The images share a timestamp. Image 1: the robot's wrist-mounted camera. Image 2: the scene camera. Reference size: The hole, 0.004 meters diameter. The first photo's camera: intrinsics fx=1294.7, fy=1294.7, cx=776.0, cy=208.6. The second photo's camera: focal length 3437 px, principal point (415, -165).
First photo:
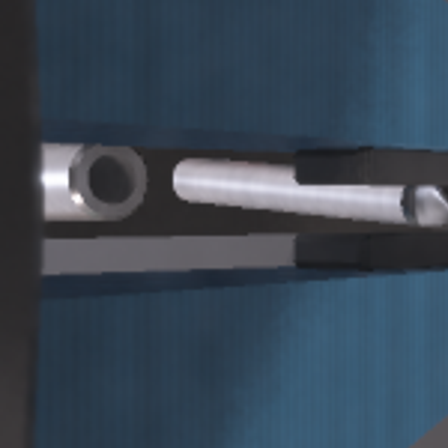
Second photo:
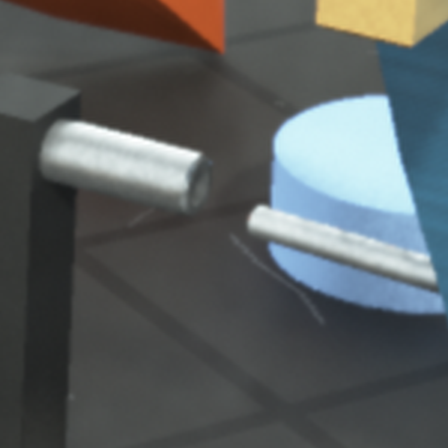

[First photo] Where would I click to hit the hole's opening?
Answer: (112, 179)

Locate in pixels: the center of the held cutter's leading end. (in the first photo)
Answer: (190, 179)

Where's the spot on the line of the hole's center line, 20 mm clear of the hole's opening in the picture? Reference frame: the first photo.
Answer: (278, 175)

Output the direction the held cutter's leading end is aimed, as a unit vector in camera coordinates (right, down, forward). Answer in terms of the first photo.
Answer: [-0.85, -0.07, 0.52]

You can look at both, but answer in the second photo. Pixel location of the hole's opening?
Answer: (199, 186)

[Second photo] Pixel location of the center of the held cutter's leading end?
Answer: (254, 221)

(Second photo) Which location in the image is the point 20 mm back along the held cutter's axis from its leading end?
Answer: (423, 272)

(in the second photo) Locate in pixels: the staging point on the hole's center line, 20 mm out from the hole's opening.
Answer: (371, 231)

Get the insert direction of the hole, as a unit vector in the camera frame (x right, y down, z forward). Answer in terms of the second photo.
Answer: [-0.91, -0.19, 0.38]

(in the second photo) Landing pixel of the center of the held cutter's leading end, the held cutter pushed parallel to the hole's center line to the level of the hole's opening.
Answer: (198, 206)

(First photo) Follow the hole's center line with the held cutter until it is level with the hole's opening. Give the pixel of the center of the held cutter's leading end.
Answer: (138, 180)

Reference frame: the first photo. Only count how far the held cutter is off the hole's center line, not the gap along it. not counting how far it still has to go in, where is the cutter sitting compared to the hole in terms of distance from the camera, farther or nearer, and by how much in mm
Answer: farther, 2.2 mm

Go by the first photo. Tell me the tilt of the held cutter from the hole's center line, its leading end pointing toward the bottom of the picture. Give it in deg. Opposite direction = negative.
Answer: -4

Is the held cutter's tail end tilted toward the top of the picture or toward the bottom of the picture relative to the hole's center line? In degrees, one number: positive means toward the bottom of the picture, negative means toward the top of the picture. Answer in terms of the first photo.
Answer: 4

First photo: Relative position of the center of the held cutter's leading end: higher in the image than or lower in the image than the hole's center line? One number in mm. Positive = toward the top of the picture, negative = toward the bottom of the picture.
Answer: -0.1

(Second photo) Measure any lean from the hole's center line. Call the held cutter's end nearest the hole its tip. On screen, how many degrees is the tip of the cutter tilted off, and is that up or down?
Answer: 2°, up

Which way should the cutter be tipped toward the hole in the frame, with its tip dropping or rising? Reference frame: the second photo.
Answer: dropping
